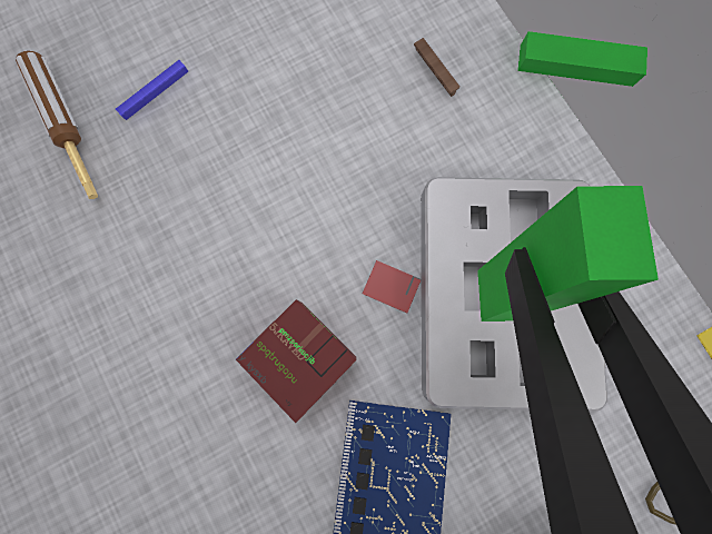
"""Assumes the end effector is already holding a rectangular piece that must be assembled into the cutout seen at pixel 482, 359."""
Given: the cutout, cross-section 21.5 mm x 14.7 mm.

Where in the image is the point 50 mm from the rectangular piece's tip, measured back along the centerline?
[550, 266]

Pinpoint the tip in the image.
[496, 295]

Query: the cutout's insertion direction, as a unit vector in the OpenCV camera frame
[0.00, 0.16, 0.99]

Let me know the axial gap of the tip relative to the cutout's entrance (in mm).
85 mm

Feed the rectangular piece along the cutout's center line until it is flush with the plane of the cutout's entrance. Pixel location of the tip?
[449, 307]

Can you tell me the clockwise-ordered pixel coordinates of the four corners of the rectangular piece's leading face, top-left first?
[477, 270], [511, 270], [516, 321], [481, 321]

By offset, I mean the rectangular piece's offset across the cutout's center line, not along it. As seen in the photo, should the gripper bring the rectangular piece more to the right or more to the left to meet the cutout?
It should bring it more to the right.

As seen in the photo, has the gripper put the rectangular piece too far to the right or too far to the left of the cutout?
It has put it too far to the left.

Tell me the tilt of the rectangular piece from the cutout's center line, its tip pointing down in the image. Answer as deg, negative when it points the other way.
4

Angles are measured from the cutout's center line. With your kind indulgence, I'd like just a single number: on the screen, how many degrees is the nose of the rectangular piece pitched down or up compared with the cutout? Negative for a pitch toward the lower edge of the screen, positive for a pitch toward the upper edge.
-4°

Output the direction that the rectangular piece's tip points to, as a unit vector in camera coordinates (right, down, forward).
[0.02, 0.23, 0.97]

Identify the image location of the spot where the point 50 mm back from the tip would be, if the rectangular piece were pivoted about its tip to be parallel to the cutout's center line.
[556, 280]

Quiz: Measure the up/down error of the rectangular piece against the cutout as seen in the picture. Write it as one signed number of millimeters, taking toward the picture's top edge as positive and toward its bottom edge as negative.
+30 mm
